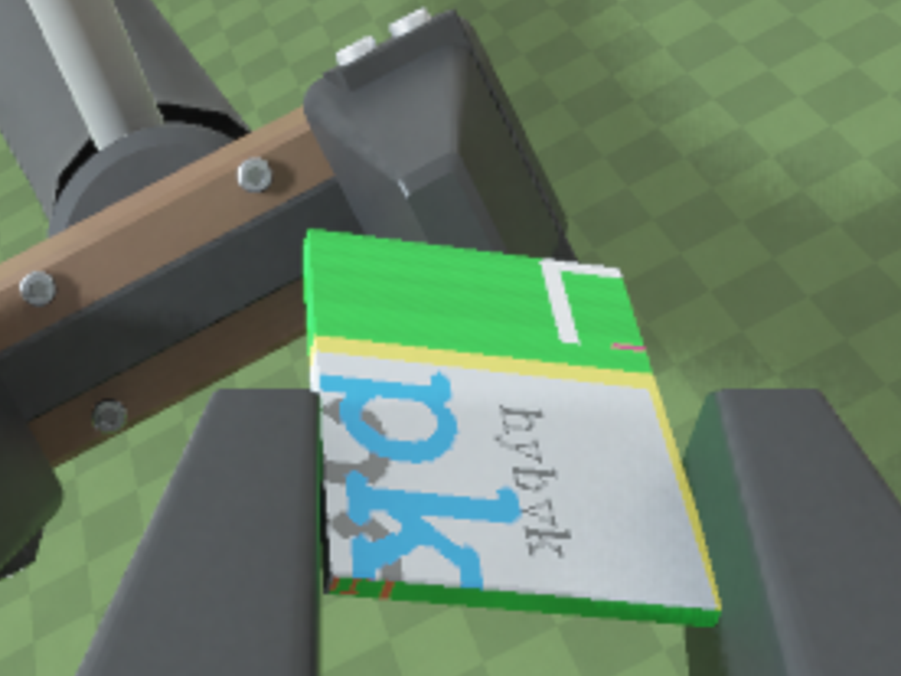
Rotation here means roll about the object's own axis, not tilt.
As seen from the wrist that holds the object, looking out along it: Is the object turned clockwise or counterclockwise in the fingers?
Clockwise

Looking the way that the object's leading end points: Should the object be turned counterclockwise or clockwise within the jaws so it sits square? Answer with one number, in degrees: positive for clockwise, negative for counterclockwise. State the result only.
-12
